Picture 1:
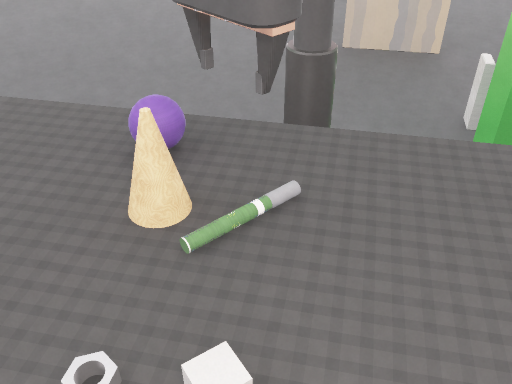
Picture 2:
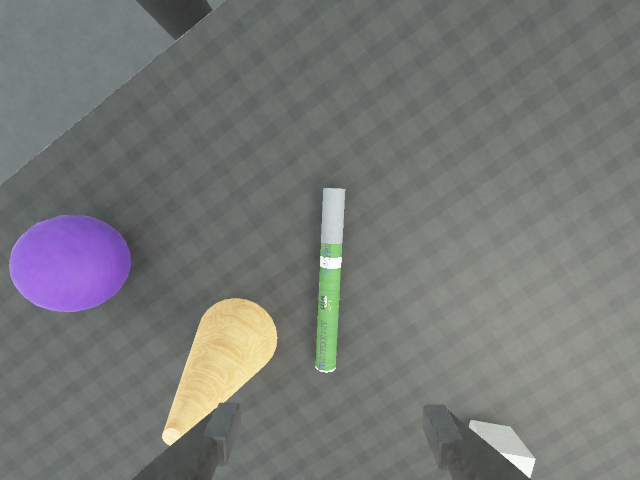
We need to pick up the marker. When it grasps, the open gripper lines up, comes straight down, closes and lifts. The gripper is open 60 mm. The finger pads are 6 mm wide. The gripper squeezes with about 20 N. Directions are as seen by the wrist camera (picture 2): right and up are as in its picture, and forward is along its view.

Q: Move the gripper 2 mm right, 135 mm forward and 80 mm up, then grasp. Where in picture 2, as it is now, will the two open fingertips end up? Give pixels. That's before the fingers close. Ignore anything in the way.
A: (287, 211) and (367, 210)

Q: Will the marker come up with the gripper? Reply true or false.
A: true

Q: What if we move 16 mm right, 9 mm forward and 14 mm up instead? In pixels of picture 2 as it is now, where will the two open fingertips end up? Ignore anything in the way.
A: (292, 361) and (459, 362)

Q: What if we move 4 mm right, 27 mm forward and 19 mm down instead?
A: (266, 425) and (411, 427)
